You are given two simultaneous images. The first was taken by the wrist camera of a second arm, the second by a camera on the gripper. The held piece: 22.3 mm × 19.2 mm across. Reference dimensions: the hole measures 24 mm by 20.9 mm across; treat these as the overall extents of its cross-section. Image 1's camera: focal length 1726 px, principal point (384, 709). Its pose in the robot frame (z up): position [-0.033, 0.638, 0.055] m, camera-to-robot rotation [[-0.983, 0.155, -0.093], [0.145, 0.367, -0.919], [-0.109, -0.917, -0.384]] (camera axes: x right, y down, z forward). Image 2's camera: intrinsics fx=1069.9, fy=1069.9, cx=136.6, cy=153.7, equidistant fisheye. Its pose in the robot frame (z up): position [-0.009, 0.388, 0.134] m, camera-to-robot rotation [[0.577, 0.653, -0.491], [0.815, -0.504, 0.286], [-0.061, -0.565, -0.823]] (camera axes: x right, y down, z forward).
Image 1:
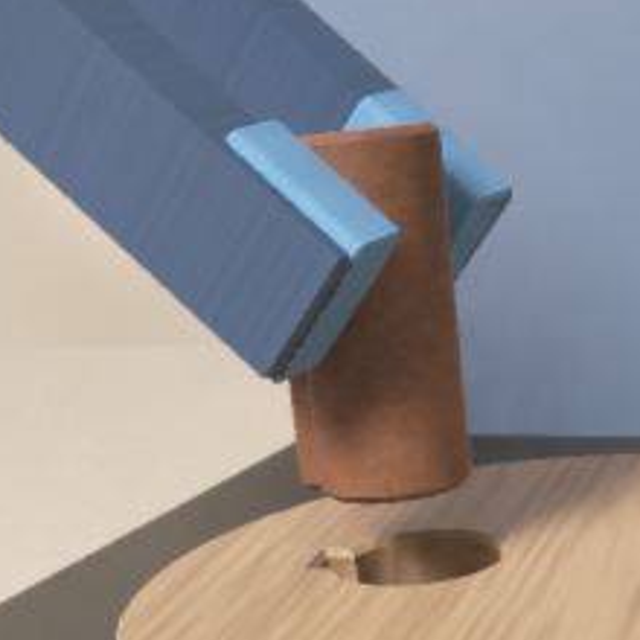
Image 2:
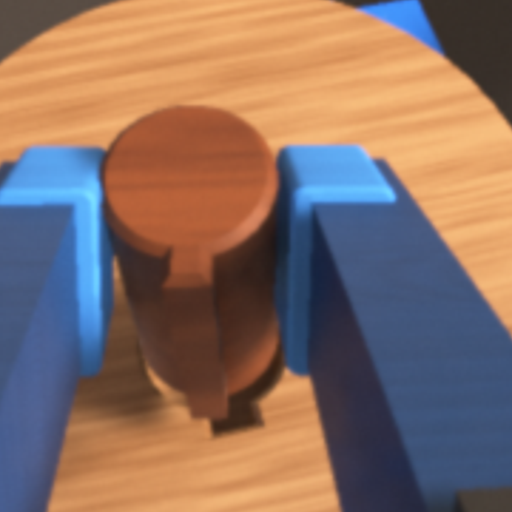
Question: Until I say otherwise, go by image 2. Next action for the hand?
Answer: Tilt the held piece's rear end 3 deg right, pivoting on its tip. Turn it 13 deg counterclockwise, as seen from its rear end. Shift the held piece 2.6 mm away from the camera. Then push it straight in.

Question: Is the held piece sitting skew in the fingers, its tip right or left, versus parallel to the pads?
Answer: Right
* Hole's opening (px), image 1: (419, 556)
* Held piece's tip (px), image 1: (397, 488)
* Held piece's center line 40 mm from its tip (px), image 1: (362, 160)
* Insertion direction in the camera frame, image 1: [0.11, 0.92, 0.38]
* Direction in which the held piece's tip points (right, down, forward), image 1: [0.11, 0.94, 0.33]
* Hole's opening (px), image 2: (213, 345)
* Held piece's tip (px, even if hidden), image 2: (209, 336)
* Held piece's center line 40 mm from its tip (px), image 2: (188, 190)
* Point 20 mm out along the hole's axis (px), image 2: (213, 283)
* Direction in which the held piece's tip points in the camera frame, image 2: [0.12, 0.54, 0.83]
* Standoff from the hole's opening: 8.8 mm
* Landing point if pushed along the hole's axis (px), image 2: (209, 360)
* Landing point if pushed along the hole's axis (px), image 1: (404, 554)
